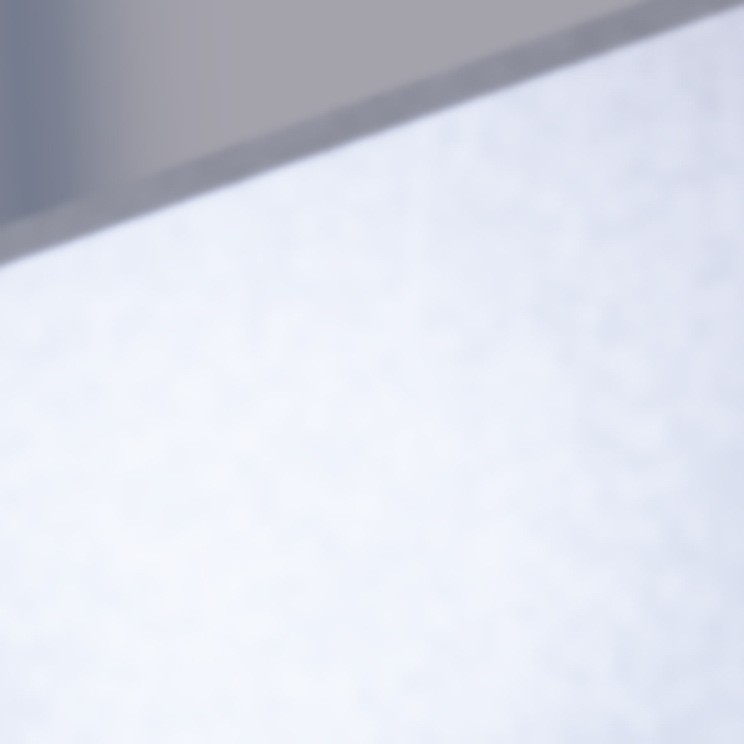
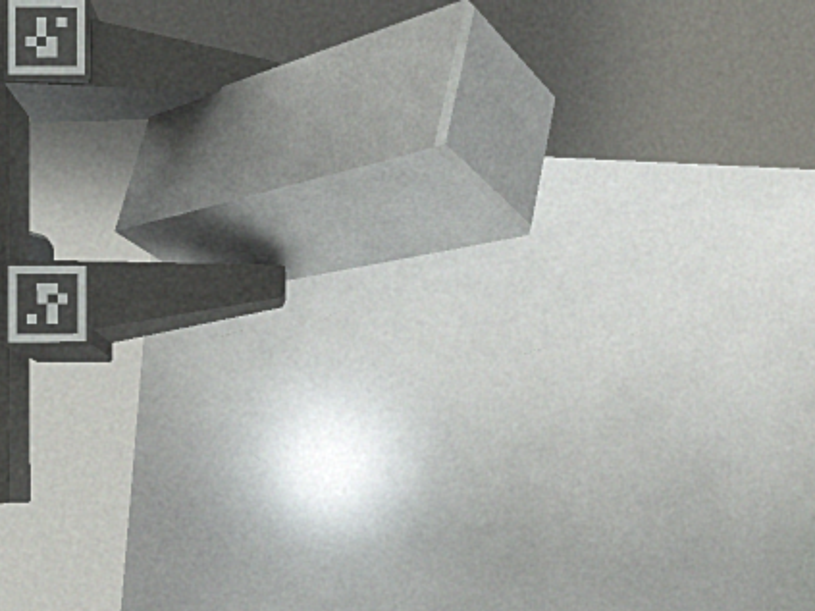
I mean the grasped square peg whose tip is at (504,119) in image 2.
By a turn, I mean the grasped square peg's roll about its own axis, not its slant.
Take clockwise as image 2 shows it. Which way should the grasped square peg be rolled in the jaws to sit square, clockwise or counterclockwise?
counterclockwise
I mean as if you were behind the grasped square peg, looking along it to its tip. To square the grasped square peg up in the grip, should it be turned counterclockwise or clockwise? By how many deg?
clockwise, 19°
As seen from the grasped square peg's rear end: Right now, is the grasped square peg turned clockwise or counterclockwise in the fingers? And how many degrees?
counterclockwise, 19°
